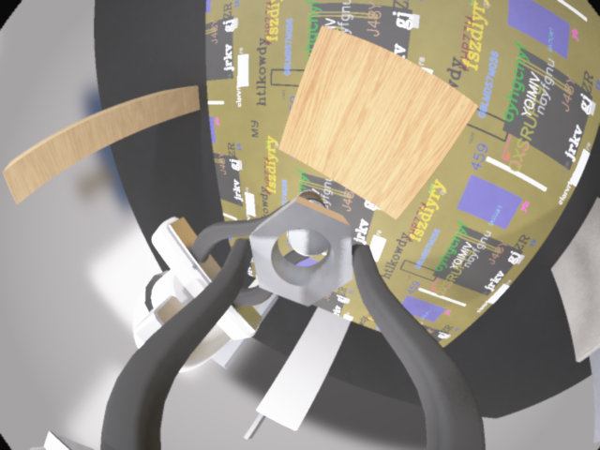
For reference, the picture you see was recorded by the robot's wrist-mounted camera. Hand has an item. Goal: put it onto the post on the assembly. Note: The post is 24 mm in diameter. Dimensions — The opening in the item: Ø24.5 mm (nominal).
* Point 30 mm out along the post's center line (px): [313, 257]
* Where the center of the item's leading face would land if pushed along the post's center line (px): [303, 240]
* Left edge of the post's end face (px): [288, 234]
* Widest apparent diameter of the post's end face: 45 px
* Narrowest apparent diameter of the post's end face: 43 px
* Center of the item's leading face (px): [303, 242]
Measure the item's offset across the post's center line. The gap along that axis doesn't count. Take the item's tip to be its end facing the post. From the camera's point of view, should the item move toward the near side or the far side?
Toward the near side.
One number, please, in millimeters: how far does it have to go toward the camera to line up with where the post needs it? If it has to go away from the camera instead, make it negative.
+3.3 mm
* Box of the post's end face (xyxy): [288, 211, 333, 255]
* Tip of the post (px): [311, 234]
